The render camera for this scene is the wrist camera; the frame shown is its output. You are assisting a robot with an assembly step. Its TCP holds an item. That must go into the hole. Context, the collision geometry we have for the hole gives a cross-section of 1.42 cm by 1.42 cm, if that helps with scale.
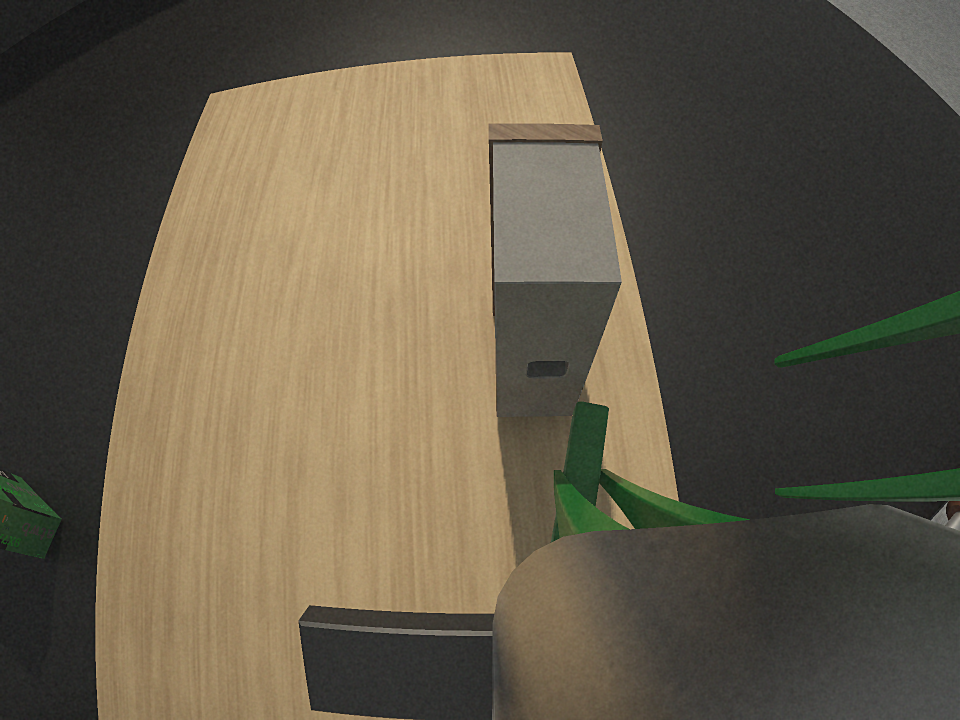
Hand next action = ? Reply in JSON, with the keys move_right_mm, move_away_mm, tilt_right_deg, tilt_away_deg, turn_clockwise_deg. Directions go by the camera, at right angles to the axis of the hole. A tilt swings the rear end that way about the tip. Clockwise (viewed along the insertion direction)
{"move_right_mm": -14.8, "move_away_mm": -18.5, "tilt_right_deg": 11, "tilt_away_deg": 4, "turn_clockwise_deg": -1}

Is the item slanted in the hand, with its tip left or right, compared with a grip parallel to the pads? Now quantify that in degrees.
right, 12.0 deg

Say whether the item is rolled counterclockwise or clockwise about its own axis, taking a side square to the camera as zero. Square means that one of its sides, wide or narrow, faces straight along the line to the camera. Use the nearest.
clockwise
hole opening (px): (547, 369)
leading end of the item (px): (590, 409)
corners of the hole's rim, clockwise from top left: (528, 361), (569, 361), (565, 377), (526, 378)
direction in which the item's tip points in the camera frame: [0.21, -0.87, 0.45]
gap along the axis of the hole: 9.3 mm
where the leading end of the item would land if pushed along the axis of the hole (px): (589, 386)
